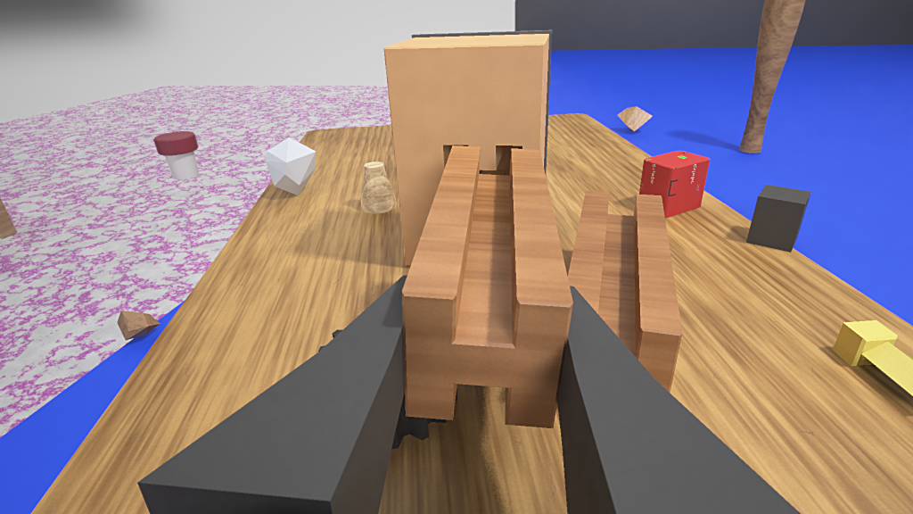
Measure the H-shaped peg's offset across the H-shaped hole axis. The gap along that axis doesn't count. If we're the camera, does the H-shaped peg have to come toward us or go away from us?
away from us

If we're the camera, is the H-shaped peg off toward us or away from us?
toward us

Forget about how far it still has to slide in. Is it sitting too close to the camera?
Yes

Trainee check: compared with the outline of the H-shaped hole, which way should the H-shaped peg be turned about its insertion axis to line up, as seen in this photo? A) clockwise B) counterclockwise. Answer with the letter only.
B

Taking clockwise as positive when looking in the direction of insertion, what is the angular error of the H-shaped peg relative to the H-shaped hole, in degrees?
4°

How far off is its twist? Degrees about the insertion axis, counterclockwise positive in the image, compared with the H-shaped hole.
-4

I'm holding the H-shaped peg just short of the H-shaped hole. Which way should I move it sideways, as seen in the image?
Left.

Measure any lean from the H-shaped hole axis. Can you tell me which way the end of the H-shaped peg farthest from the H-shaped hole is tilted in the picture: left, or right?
Right

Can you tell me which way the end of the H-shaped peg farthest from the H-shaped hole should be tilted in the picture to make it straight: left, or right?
Left

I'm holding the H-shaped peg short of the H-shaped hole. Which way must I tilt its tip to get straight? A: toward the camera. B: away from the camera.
A

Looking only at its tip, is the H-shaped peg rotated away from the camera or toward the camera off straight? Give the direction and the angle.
Away from the camera, 2°

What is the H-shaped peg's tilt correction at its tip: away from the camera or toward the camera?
The tip needs 2° toward the camera.
